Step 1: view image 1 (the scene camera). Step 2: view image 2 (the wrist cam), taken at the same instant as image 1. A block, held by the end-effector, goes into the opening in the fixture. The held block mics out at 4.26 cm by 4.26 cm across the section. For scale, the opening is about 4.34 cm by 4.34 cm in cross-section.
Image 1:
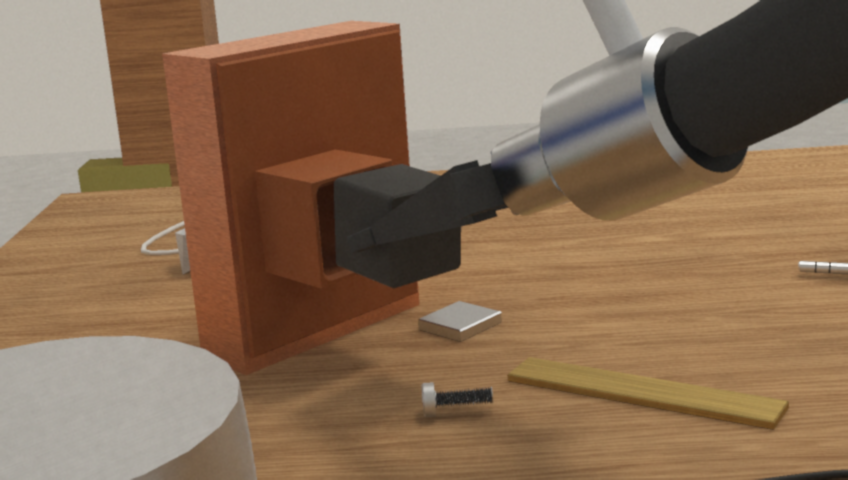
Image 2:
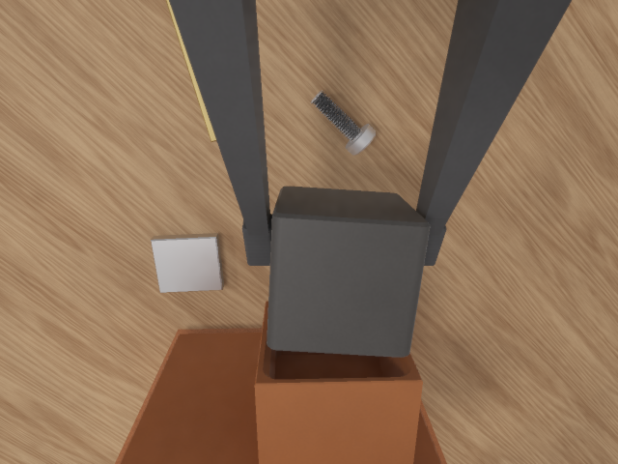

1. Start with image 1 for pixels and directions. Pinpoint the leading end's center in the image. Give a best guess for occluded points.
[369, 214]
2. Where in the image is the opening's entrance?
[357, 222]
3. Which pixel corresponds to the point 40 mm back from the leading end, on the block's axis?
[425, 233]
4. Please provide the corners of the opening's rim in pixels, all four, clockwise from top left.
[318, 189], [387, 169], [393, 254], [326, 278]
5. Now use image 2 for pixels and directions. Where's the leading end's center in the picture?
[334, 319]
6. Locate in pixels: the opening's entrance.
[332, 334]
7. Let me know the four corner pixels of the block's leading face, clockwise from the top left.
[278, 291], [383, 297], [407, 357], [269, 349]
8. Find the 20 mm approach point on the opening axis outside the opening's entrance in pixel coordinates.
[333, 284]
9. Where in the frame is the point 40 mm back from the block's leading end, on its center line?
[345, 205]
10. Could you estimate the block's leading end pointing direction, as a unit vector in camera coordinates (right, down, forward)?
[-0.07, 0.95, 0.29]
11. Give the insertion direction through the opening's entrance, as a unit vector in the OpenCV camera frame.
[0.00, 0.94, 0.35]
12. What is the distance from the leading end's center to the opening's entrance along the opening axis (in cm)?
1.0 cm
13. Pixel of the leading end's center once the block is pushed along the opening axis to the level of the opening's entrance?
[333, 344]
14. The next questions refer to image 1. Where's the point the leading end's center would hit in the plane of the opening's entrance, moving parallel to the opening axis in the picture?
[356, 211]
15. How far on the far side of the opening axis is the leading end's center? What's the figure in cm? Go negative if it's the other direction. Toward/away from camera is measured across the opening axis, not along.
-0.2
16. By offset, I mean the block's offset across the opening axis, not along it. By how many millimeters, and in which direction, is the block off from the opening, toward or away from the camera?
2 mm toward the camera
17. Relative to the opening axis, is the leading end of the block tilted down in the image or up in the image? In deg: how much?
Up, 4°
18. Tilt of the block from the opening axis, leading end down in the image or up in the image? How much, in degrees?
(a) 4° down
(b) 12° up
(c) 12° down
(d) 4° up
d
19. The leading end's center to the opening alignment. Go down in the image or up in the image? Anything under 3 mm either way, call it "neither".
Down
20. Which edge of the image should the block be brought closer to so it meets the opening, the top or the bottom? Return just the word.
bottom
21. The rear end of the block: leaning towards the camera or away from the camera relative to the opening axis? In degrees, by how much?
Towards, 2°
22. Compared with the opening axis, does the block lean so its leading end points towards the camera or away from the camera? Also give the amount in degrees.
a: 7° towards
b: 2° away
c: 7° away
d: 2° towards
b
